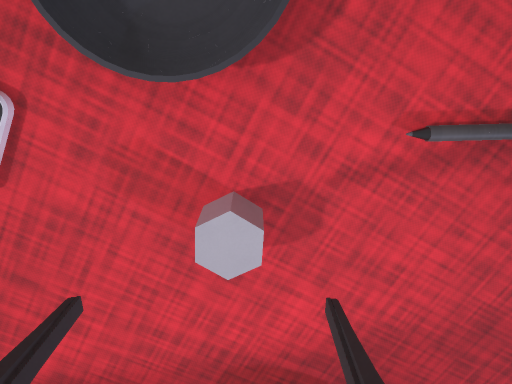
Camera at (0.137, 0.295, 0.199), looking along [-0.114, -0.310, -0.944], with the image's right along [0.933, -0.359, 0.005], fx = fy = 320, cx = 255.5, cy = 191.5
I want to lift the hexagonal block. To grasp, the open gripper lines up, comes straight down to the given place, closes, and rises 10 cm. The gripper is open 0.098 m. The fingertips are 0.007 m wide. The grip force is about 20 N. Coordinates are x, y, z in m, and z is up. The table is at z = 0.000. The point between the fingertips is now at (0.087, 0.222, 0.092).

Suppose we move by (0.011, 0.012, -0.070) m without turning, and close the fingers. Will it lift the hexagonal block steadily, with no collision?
No
